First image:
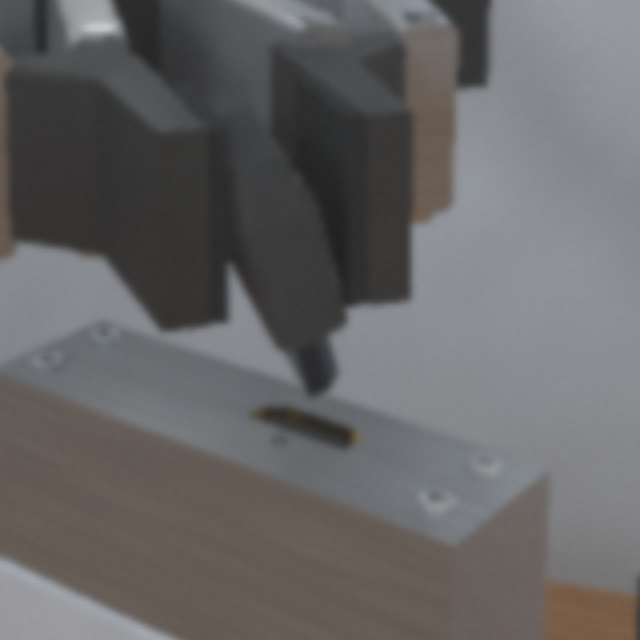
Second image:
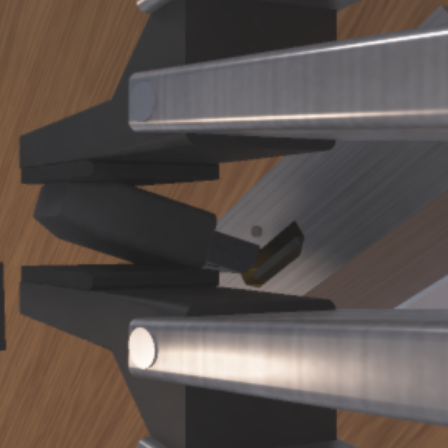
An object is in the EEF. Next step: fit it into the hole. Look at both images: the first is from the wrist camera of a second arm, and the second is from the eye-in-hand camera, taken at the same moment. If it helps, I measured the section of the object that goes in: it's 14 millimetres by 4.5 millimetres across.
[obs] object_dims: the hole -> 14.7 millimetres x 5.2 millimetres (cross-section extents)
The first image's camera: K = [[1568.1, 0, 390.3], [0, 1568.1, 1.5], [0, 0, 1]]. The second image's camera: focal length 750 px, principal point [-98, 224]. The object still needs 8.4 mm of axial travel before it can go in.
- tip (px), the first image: [308, 358]
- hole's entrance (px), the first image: [307, 424]
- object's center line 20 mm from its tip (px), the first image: [267, 220]
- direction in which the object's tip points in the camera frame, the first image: [0.20, 0.87, 0.45]
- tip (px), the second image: [230, 259]
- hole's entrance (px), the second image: [271, 258]
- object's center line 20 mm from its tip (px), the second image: [116, 221]
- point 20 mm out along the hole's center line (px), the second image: [170, 260]
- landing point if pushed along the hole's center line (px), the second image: [271, 258]
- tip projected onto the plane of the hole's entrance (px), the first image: [307, 424]
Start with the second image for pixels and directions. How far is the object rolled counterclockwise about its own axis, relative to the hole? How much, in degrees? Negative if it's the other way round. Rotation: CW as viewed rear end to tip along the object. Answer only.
-35
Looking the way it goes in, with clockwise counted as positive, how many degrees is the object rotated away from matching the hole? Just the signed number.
+35
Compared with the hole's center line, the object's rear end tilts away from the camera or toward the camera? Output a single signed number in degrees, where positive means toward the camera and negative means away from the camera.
-10
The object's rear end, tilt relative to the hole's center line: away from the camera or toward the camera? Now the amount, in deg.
10° away
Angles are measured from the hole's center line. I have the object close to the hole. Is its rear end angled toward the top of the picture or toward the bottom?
Top
